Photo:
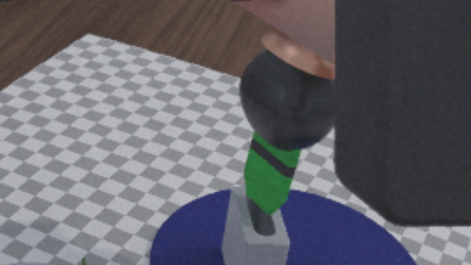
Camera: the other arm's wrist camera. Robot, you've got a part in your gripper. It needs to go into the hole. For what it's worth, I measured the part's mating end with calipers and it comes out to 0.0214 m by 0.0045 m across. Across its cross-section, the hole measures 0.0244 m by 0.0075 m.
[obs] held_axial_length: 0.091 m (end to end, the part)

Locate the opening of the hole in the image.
(260,213)
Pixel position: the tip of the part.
(259,202)
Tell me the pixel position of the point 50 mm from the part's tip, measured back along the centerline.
(297,66)
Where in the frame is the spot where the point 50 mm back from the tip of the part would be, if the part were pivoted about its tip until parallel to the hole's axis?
(283,69)
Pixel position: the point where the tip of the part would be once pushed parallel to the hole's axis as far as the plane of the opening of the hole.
(258,208)
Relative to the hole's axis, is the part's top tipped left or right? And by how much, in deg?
Right, 5°
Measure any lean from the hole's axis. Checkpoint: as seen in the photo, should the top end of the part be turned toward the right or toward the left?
left
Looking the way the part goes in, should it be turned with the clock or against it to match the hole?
With it
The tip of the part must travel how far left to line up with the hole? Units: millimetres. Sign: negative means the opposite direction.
-0.9
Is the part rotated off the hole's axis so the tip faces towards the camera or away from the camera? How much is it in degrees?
Towards, 6°
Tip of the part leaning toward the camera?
Yes
